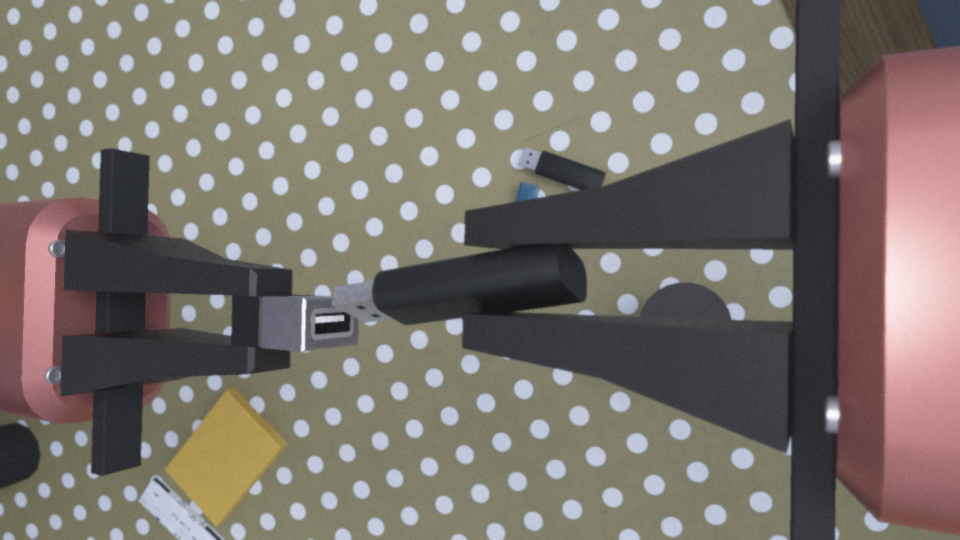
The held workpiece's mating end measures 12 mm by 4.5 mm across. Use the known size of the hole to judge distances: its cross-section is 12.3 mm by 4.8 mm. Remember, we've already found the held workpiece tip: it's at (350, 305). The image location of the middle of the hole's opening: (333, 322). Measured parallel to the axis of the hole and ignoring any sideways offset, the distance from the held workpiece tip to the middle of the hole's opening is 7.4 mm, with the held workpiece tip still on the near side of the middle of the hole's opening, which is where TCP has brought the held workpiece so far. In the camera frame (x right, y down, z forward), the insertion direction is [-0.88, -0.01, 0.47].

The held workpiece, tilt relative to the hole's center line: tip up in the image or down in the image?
Down

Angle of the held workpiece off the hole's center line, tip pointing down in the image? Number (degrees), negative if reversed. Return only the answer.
9

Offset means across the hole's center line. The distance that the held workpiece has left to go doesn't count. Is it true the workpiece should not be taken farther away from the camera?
No

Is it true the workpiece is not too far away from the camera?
Yes

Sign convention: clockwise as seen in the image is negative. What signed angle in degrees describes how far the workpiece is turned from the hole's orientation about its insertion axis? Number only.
-22

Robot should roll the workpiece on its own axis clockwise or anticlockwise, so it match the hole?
anticlockwise

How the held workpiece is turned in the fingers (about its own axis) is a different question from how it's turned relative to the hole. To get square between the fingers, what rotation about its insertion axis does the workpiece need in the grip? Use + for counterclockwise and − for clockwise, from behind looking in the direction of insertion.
22°

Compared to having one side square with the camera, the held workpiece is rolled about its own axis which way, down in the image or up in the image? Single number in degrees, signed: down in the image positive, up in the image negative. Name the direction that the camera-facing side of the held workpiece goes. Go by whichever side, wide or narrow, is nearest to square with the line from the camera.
-27
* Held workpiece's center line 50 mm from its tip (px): (553, 274)
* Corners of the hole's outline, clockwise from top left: (315, 313), (350, 311), (350, 331), (314, 334)
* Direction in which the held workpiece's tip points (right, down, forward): [-0.88, 0.14, 0.46]
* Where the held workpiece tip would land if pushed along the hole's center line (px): (325, 304)
